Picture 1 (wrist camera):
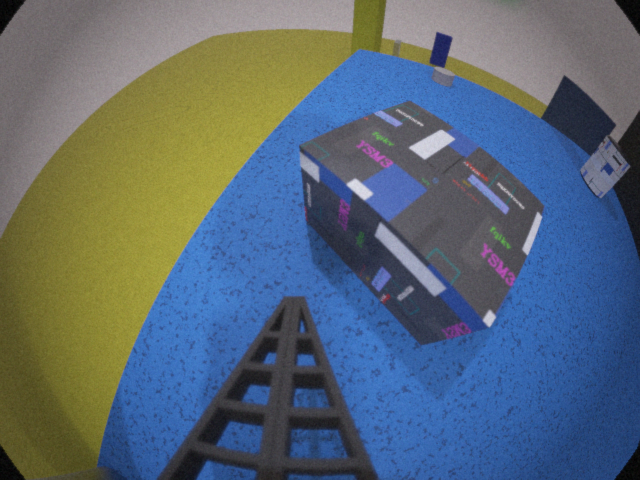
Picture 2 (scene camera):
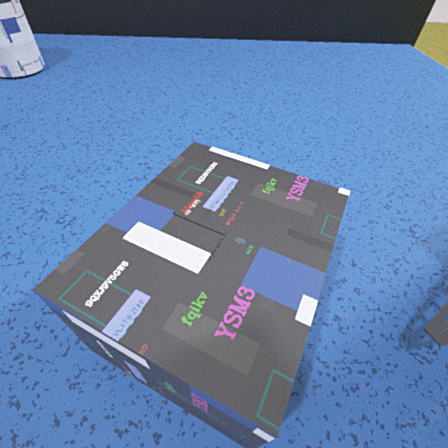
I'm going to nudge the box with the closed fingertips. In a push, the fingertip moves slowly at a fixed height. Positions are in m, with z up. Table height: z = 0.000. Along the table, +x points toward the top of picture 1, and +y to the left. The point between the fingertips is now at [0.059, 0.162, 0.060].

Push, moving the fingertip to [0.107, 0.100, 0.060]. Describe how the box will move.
It slides along with almost no turn.
